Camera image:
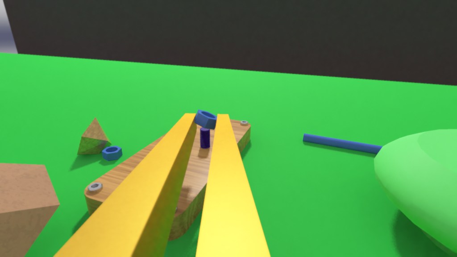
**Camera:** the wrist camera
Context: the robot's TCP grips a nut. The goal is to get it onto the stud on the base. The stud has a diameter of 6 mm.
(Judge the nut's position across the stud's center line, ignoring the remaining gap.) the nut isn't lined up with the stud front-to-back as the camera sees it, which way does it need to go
back, away from the camera
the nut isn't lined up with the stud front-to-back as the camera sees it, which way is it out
forward, toward the camera
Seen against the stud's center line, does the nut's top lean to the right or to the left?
right
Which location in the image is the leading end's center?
(204, 124)
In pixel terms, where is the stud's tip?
(204, 128)
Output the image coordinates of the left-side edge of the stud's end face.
(199, 128)
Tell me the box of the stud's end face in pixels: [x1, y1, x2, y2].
[199, 126, 210, 130]
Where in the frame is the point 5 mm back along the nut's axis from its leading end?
(208, 114)
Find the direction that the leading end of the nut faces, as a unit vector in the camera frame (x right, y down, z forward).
[-0.39, 0.88, 0.26]
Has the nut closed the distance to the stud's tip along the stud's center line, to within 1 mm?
no
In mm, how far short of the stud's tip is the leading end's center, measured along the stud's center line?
12 mm
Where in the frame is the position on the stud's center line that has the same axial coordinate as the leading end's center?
(204, 108)
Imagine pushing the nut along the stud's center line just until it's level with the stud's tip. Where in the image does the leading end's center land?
(204, 148)
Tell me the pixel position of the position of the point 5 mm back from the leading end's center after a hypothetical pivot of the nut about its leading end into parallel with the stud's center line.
(204, 114)
